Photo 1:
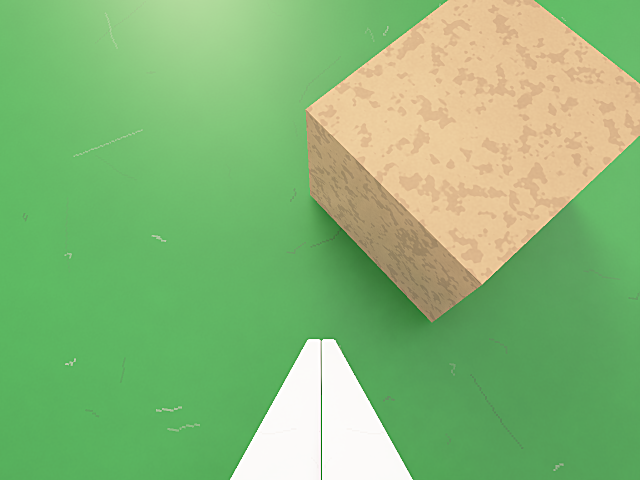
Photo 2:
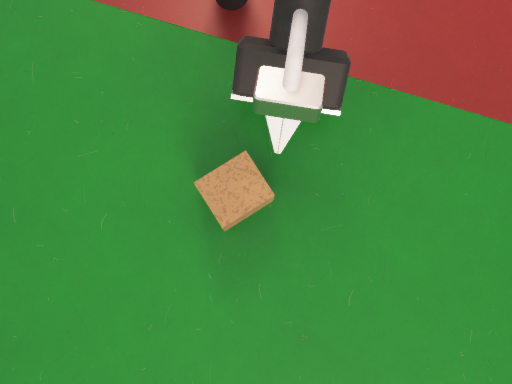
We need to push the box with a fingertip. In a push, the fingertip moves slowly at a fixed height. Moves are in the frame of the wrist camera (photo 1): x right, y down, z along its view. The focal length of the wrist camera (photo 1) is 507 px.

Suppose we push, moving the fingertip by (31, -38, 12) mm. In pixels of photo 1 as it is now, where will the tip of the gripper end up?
(429, 206)

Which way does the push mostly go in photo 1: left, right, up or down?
up

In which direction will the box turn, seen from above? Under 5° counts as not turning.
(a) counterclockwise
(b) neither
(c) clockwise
b
